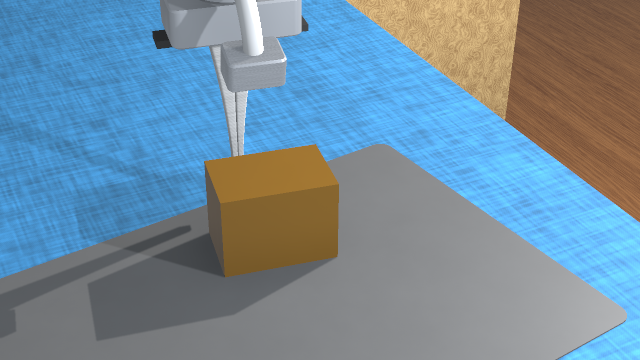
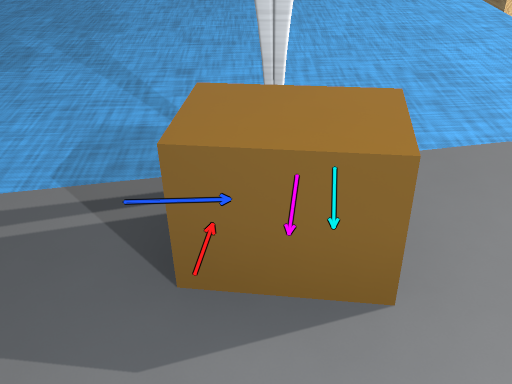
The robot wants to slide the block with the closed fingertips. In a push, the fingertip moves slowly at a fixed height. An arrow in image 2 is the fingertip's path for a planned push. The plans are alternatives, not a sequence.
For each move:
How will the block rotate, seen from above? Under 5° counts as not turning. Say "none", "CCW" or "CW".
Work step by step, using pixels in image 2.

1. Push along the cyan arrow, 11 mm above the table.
Center of mass: (290, 187)
Path: (334, 168) to (333, 227)
Looking along the push, its line passes 19 mm left of the center of mass.
Pushing on the left turns it clockwise.
Answer: CW

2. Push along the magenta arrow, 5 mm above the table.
Center of mass: (290, 187)
Path: (297, 175) to (288, 233)
Looking along the push, its line passes 1 mm right of the center of mass.
That leaves almost no lever to turn it.
Answer: none
